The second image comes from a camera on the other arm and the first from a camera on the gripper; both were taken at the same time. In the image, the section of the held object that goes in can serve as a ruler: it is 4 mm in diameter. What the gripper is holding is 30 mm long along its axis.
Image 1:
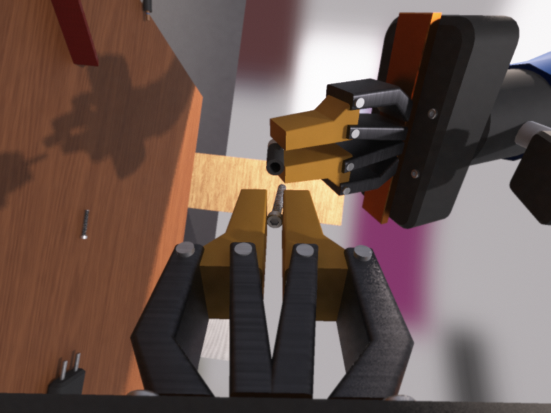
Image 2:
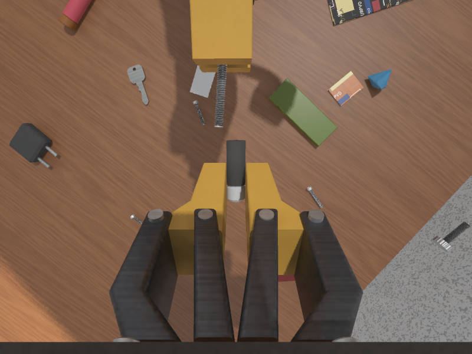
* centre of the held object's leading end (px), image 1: x=282, y=187
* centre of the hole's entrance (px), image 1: x=275, y=167
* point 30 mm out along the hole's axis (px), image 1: x=274, y=202
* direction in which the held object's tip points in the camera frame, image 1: [0.12, -0.49, 0.86]
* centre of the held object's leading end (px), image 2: x=218, y=127
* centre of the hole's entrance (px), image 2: x=235, y=140
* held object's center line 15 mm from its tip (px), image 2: x=220, y=90
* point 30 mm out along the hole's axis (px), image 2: x=235, y=67
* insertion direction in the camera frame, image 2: [0.00, 0.98, 0.21]
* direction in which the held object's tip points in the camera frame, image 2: [-0.07, 0.99, 0.10]
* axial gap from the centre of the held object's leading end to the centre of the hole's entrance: 5.8 mm
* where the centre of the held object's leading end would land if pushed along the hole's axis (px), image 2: x=218, y=141
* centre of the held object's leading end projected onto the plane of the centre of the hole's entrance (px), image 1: x=282, y=181
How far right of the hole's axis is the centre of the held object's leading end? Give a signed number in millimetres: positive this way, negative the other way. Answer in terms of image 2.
-7.4
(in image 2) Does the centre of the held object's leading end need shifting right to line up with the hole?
yes
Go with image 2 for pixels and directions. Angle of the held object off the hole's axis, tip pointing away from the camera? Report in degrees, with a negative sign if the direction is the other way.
-6
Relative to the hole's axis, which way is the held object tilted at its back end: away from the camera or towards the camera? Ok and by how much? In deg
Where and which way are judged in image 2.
away, 6 degrees
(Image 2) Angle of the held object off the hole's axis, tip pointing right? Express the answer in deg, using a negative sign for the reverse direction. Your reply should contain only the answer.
-4
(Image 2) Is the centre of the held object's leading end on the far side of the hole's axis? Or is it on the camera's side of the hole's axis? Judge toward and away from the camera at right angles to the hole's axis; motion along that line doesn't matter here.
camera's side
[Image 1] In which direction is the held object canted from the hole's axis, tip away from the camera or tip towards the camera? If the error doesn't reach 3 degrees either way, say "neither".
away
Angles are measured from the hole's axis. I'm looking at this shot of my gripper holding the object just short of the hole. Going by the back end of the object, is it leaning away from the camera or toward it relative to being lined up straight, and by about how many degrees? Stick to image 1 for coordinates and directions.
Toward the camera, 4°
